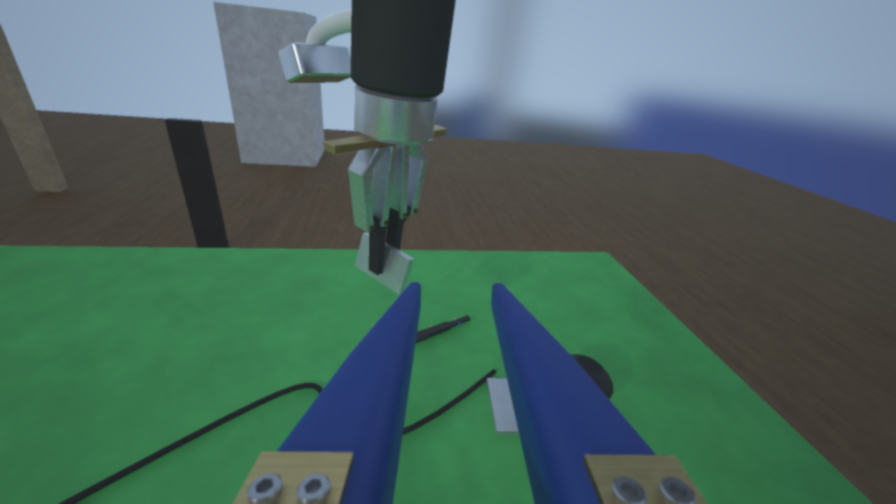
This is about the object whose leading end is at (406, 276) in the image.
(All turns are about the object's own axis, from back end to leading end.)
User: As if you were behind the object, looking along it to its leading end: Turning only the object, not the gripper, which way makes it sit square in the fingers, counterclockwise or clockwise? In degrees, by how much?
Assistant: clockwise, 15 degrees

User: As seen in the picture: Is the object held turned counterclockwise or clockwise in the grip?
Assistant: clockwise

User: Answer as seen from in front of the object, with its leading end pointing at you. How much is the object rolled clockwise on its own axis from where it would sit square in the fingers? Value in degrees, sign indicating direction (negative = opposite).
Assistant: +15
